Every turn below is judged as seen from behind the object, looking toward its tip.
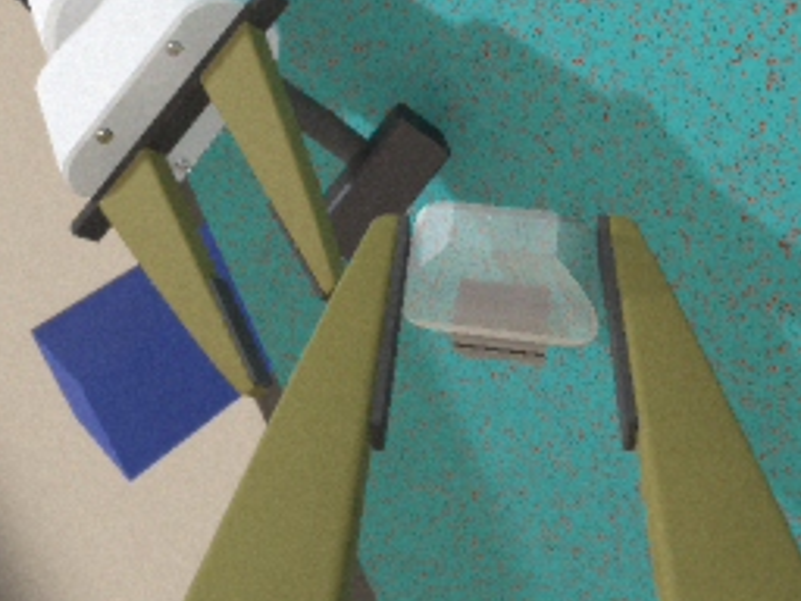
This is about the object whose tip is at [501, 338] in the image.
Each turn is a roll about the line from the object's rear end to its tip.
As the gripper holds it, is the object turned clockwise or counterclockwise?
clockwise

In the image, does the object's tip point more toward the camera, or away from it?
away
